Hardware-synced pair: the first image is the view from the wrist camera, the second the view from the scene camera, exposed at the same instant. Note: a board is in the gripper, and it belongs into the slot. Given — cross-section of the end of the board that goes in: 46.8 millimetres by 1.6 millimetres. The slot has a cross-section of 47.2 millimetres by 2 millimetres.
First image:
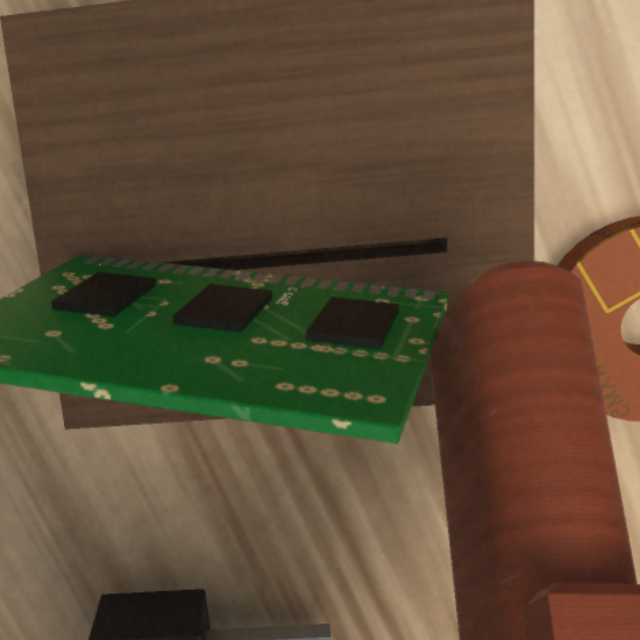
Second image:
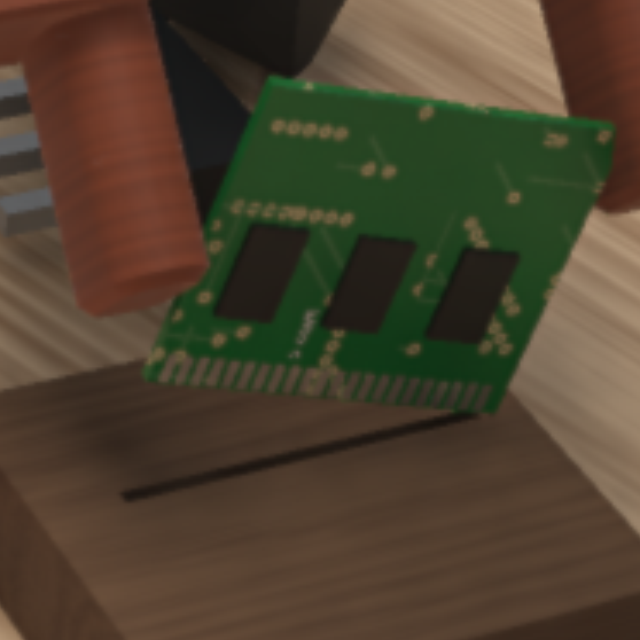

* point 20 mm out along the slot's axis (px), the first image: (260, 305)
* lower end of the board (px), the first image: (252, 277)
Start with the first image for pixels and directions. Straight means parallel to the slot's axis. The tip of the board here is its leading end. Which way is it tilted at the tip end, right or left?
right
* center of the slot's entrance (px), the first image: (262, 260)
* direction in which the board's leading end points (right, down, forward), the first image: [0.35, -0.31, 0.88]
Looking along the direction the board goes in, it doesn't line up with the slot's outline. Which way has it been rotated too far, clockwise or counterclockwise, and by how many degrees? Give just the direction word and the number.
clockwise 7
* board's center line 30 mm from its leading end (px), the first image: (167, 359)
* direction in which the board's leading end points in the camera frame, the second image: [-0.34, 0.86, 0.38]
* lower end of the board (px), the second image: (322, 395)
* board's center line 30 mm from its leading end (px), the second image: (420, 176)
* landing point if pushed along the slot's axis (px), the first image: (253, 261)
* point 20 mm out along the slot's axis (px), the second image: (328, 313)
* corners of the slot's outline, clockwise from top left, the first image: (85, 268), (446, 237), (446, 252), (87, 282)
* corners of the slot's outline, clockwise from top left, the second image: (119, 492), (472, 407), (480, 417), (127, 502)
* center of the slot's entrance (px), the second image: (303, 454)
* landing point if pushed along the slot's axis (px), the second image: (311, 452)
